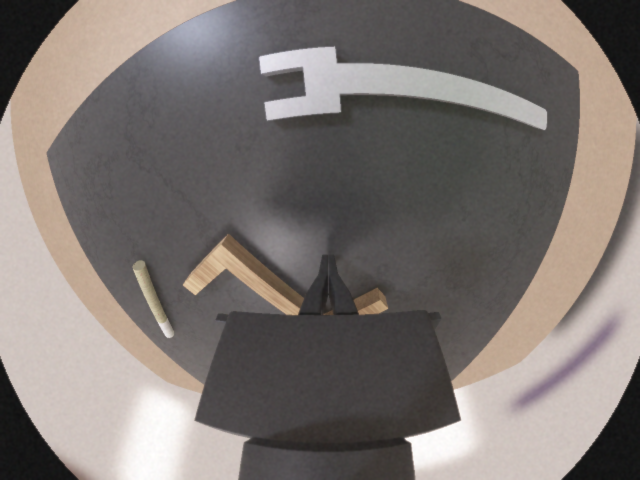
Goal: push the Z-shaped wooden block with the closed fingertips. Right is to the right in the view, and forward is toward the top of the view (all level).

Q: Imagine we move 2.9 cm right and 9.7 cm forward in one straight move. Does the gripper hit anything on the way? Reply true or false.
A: false
